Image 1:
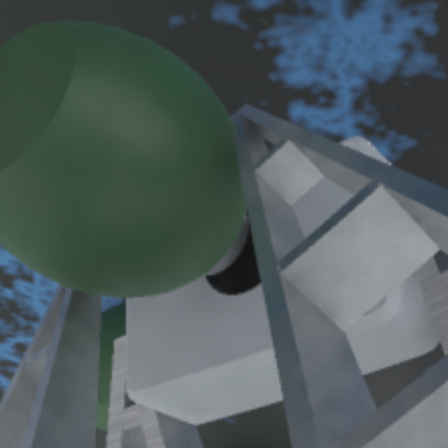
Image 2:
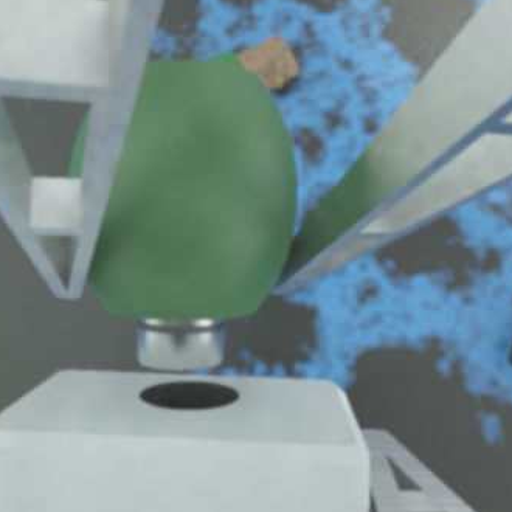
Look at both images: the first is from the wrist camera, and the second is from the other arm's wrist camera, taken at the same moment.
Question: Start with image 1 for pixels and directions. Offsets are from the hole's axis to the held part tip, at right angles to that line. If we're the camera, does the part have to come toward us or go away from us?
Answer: toward us
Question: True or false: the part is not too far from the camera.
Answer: False
